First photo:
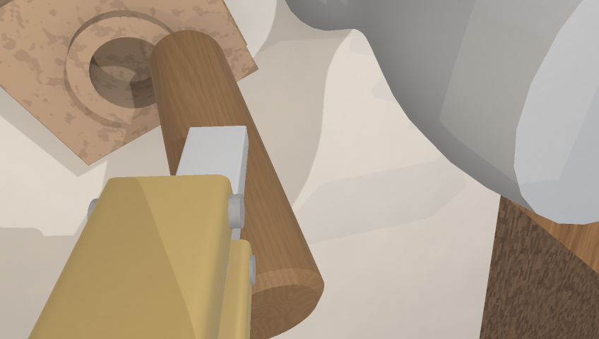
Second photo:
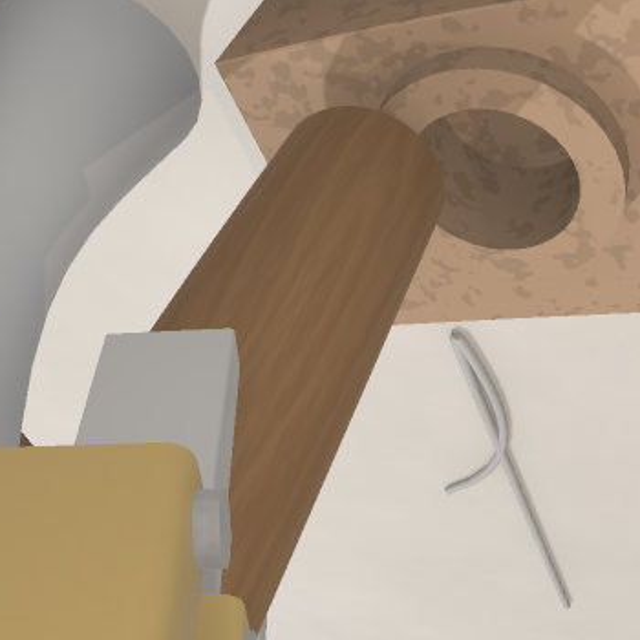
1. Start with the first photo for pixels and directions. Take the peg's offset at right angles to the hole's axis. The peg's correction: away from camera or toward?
Away from the camera.
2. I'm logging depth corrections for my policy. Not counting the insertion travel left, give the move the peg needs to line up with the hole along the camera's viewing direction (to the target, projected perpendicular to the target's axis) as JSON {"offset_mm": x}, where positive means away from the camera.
{"offset_mm": 2.6}
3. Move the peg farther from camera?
Yes
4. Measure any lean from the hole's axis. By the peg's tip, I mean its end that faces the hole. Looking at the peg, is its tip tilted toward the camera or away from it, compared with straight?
toward
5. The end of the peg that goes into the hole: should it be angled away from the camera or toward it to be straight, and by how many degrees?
Away from the camera, 6°
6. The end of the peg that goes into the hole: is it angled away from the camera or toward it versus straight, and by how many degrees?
Toward the camera, 6°
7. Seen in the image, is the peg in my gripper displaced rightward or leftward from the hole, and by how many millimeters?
Rightward, 18.2 mm
